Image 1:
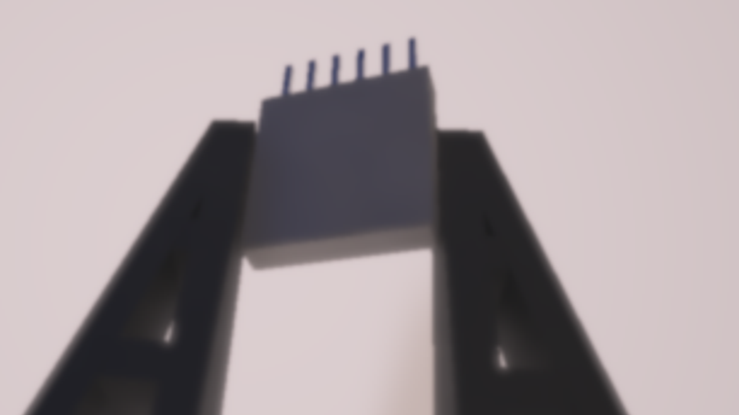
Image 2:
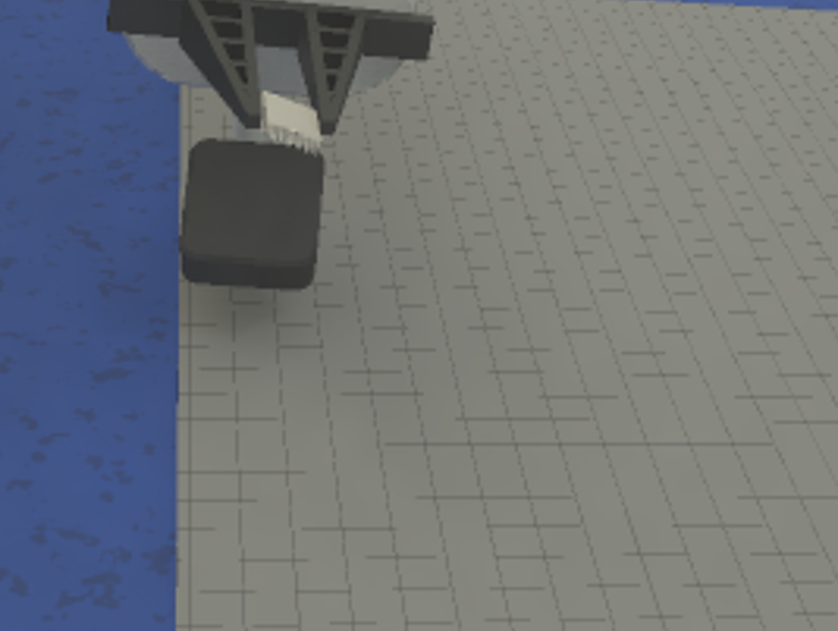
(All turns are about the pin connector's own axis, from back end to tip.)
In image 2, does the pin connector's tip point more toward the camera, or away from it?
toward
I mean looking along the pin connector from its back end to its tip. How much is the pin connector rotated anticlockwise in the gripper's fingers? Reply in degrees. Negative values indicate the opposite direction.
+17.9
